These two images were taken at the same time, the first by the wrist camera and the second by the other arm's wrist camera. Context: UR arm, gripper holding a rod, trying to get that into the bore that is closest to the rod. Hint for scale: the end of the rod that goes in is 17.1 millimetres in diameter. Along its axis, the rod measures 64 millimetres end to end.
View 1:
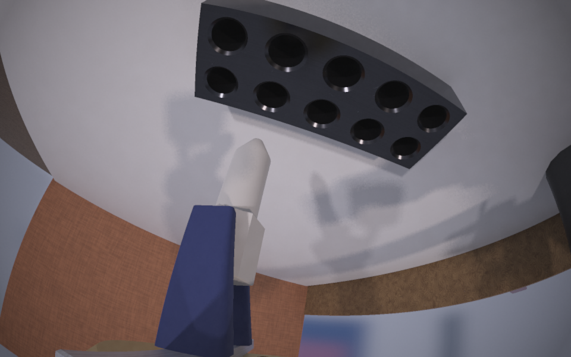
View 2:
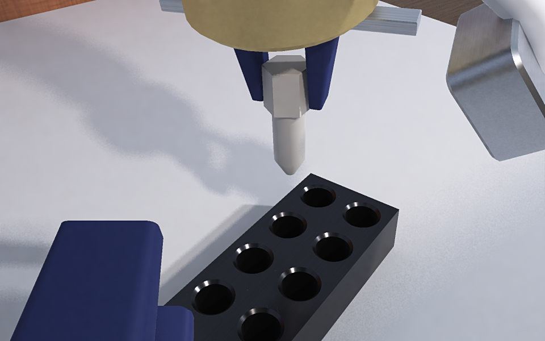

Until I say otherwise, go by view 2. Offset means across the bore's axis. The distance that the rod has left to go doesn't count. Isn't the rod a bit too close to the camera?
Yes
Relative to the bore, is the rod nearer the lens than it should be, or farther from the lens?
Nearer
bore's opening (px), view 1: (271, 97)
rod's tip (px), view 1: (257, 142)
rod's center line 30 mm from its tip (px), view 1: (241, 195)
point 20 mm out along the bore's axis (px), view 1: (264, 117)
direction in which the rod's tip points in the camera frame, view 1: [0.15, -0.81, 0.57]
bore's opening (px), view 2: (287, 224)
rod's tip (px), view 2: (290, 172)
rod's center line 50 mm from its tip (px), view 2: (287, 91)
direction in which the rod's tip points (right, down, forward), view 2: [0.04, 0.80, 0.60]
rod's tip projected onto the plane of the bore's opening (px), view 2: (291, 227)
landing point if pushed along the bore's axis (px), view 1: (273, 93)
